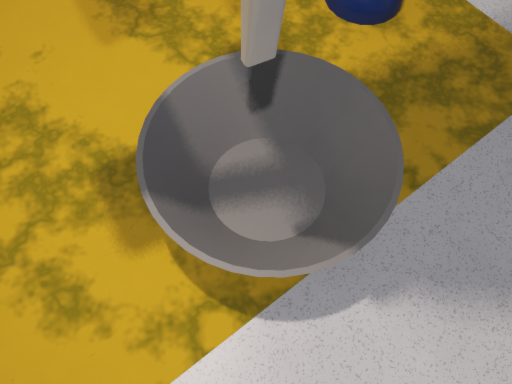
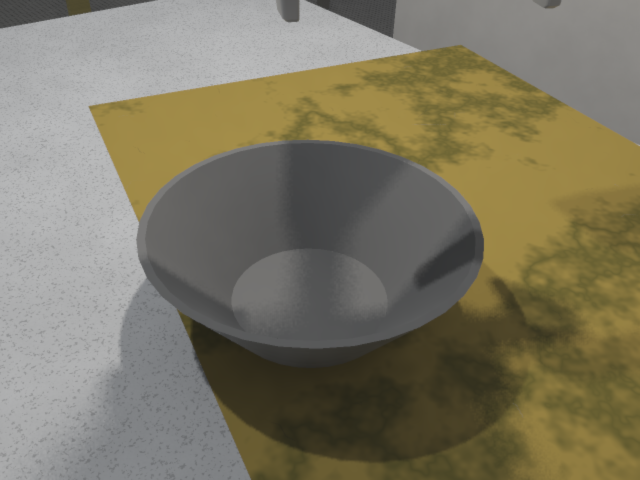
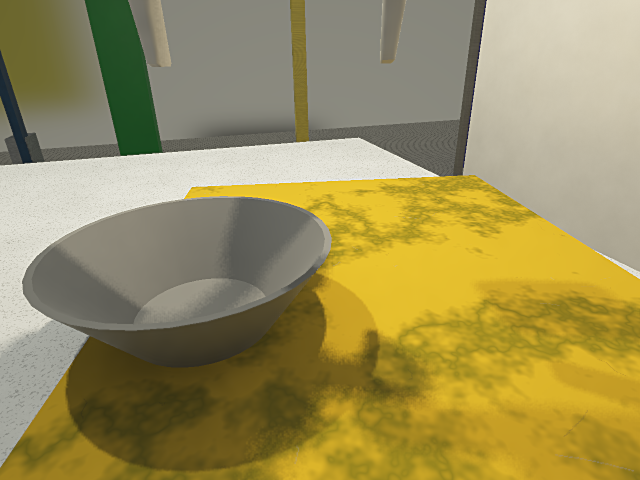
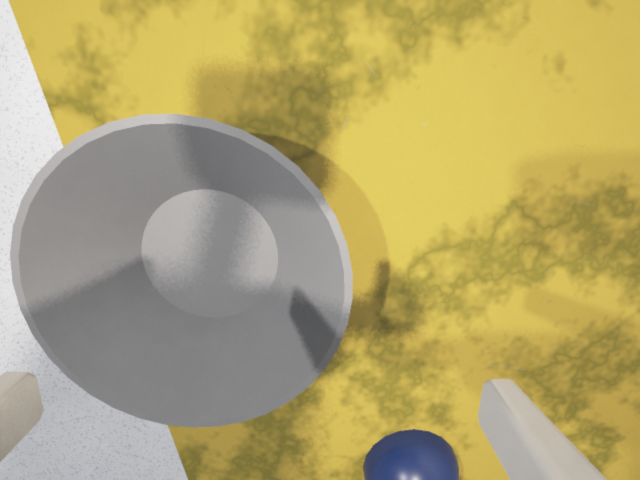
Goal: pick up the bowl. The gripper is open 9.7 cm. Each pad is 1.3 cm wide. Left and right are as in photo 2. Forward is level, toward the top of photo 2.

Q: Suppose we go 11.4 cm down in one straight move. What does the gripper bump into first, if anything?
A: Nothing
